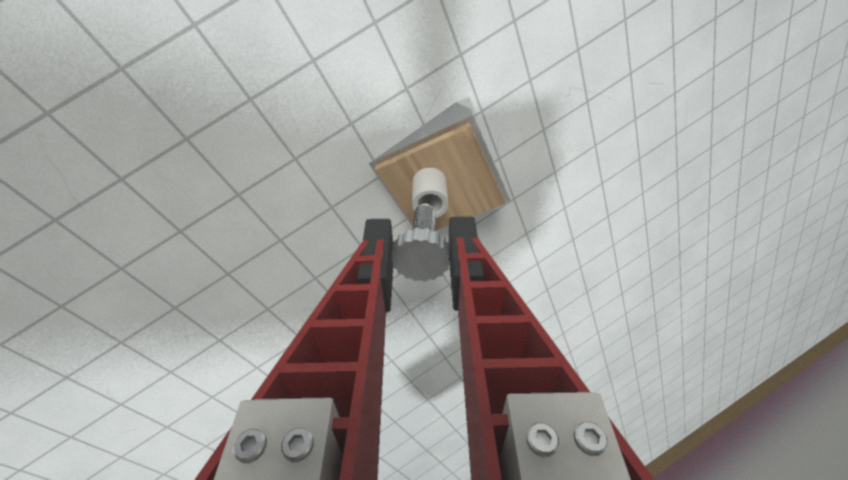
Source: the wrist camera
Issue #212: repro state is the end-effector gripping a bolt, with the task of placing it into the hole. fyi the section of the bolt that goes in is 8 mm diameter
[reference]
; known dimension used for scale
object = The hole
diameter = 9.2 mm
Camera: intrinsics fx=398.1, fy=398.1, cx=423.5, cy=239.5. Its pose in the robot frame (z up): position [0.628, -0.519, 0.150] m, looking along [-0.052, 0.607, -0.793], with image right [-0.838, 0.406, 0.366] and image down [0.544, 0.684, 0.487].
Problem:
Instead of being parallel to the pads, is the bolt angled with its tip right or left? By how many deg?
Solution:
right, 4°

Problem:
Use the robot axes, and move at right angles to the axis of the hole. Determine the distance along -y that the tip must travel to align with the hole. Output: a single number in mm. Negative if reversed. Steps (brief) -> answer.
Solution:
Move right ≈ 1.9 mm, along [-0.85, 0.38, 0.36]
Move farther from the camera ≈ 0.6 mm, along [0.34, 0.93, -0.17]
y: 1.9 × 0.38 + 0.6 × 0.93 = 1.3 mm
Final answer: -1.3

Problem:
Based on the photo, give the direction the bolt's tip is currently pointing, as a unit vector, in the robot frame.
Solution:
[-0.46, 0.02, -0.89]

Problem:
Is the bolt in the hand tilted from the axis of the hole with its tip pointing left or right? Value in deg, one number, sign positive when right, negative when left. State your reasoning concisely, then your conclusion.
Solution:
Tip at (425, 211)
20 mm back along its center line: (421, 249)
If it were straight, that would be at (426, 249)
The difference has a component of 4.5 px left
At about 3.02 px/mm, that's 4.5 / 3.02 = 1.5 mm
Its tail end leans asin(1.5 / 20) = 4° that way, so its tip points right
Final answer: 4

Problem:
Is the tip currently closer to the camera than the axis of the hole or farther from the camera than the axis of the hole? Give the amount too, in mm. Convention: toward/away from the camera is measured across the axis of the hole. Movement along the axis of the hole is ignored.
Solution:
closer, 0.6 mm

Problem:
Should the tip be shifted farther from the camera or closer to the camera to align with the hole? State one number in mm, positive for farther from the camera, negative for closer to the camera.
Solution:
0.6

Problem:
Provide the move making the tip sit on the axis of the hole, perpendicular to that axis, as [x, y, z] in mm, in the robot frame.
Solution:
[-1.4, 1.3, 0.6]

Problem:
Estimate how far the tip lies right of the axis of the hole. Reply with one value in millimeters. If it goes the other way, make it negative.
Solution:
-1.9

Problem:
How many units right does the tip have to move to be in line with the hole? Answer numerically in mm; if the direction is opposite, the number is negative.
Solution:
1.9

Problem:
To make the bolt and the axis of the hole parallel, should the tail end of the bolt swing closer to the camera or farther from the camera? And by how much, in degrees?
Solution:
0°

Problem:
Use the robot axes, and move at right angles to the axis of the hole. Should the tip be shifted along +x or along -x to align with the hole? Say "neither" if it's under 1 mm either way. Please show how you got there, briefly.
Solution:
Move right ≈ 1.9 mm, along [-0.85, 0.38, 0.36]
Move farther from the camera ≈ 0.6 mm, along [0.34, 0.93, -0.17]
x: 1.9 × -0.85 + 0.6 × 0.34 = -1.4 mm
Final answer: -x

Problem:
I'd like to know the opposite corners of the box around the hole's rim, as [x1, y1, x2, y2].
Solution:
[418, 195, 442, 214]

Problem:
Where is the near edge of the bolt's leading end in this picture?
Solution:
(425, 203)

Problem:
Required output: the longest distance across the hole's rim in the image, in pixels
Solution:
24 px

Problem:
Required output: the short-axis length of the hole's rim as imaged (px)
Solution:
19 px

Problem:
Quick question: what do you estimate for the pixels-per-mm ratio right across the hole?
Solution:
2.6

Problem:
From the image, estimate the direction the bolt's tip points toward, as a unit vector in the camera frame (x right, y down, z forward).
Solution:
[0.06, -0.67, 0.74]

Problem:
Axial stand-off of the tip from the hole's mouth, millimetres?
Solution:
4.9 mm

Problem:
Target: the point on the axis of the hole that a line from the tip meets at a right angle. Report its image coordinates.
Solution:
(430, 213)

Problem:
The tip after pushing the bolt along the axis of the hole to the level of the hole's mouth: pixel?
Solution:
(425, 203)
